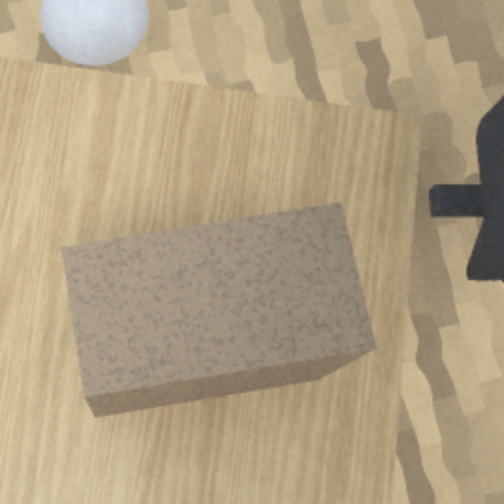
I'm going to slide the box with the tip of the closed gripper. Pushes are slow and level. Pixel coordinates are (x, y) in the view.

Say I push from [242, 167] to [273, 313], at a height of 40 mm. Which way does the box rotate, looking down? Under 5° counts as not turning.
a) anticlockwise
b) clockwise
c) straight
b
